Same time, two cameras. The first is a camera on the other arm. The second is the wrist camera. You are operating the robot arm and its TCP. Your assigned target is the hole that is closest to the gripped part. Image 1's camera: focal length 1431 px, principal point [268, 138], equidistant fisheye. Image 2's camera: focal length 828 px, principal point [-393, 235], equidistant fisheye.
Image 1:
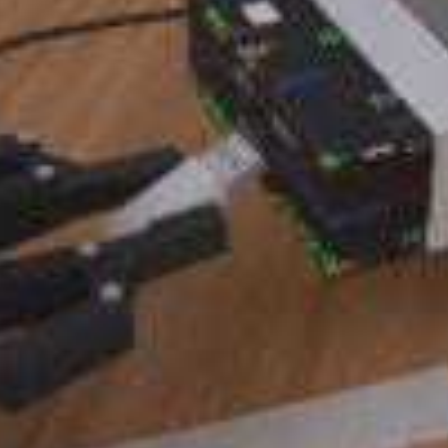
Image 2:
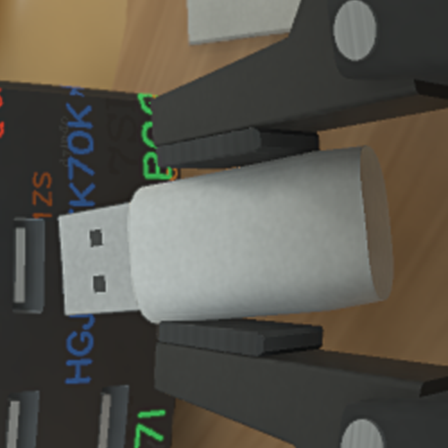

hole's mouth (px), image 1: [284, 135]
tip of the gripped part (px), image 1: [252, 149]
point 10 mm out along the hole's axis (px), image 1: [247, 146]
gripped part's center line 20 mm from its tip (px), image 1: [184, 199]
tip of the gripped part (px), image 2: [71, 265]
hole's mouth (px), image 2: [28, 265]
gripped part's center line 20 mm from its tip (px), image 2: [210, 247]
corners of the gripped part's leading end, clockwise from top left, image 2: [57, 215], [78, 217], [85, 313], [63, 315]
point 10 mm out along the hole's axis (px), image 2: [67, 266]
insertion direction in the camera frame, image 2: [0.00, 0.02, 1.00]
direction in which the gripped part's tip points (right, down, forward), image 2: [-0.35, 0.12, 0.93]
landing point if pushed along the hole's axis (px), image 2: [37, 264]
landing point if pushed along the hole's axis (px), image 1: [285, 139]
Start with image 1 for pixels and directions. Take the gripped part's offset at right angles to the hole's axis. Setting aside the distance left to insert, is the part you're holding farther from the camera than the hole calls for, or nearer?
Farther
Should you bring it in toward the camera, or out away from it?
In toward the camera
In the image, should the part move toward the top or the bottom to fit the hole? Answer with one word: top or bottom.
top
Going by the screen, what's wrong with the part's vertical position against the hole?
It's low
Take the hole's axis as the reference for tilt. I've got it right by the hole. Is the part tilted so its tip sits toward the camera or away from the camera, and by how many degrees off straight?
Tip toward the camera, 9°
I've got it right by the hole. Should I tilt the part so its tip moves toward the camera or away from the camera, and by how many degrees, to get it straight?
Tip away from the camera, 9°
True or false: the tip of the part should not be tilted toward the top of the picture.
True
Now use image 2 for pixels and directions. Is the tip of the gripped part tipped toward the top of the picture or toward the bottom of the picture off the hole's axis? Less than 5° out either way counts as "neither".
down
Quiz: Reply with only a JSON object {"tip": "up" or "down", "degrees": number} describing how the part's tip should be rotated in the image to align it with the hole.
{"tip": "up", "degrees": 6}
